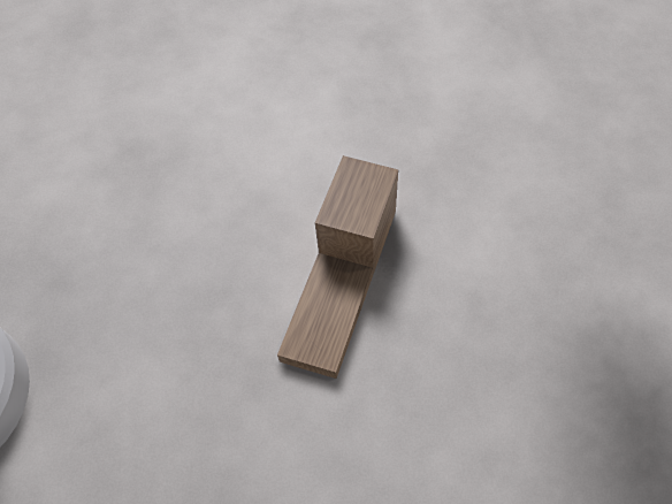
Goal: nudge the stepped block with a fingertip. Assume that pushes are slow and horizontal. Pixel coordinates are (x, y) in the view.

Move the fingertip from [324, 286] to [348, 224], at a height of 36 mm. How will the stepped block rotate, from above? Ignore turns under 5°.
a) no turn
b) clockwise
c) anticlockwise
a
